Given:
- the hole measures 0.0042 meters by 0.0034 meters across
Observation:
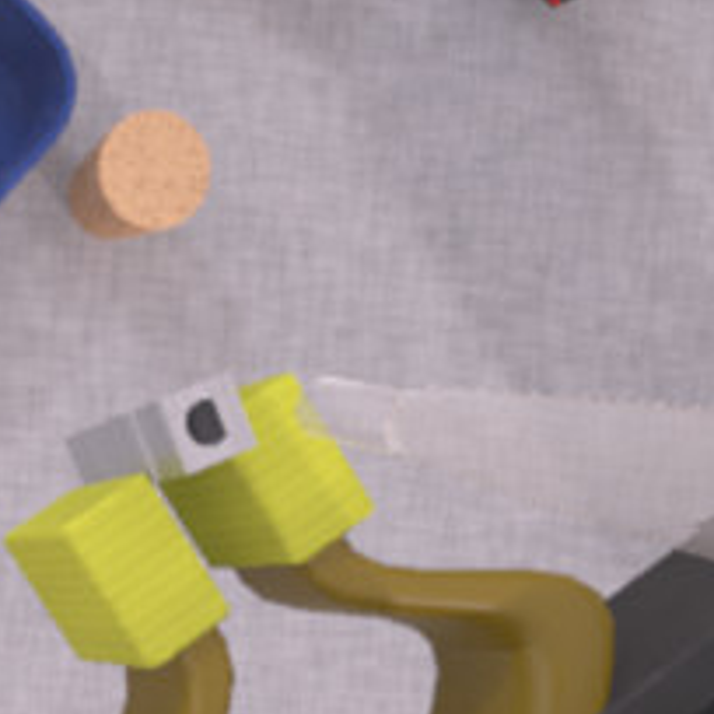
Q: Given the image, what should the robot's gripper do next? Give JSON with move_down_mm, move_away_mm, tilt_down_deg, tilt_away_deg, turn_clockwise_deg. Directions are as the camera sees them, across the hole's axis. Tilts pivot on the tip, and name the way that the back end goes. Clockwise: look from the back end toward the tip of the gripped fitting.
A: {"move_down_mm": -1.5, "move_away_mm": 6.2, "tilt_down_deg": -20, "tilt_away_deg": -7, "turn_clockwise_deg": -2}

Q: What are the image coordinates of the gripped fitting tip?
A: [319, 406]

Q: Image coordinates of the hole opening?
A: [207, 422]

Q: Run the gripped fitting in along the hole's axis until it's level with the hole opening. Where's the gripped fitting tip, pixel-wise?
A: [148, 460]

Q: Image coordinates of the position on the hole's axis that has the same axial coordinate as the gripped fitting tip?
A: [394, 357]

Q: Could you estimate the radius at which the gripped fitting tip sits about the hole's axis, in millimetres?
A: 6
